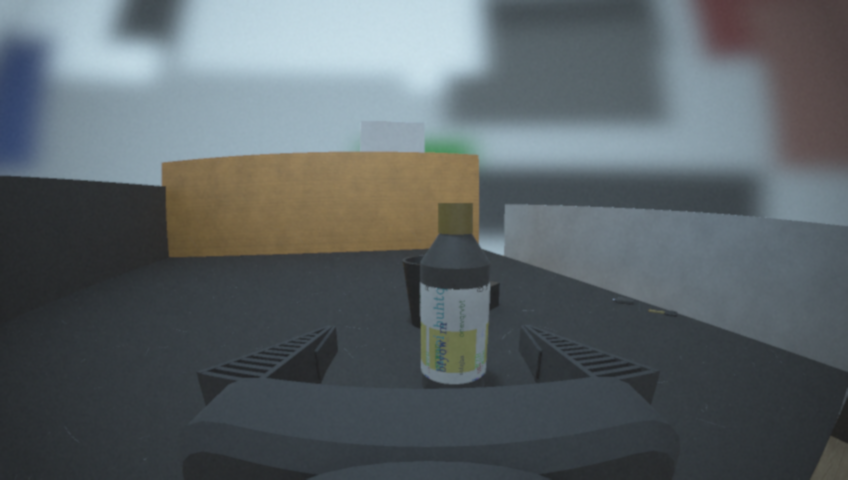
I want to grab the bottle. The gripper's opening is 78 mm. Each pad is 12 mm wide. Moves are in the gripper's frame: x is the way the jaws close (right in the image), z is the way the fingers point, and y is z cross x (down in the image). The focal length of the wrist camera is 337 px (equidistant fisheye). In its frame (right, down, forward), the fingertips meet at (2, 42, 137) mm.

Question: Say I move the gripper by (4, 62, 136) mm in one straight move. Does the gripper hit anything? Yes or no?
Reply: Yes

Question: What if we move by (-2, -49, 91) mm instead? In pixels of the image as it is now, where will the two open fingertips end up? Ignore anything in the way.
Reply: (365, 215) and (482, 214)

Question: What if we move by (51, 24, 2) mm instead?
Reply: (455, 386) and (610, 372)

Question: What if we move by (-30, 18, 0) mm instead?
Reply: (280, 369) and (449, 377)

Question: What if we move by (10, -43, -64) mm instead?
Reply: (292, 271) and (638, 267)
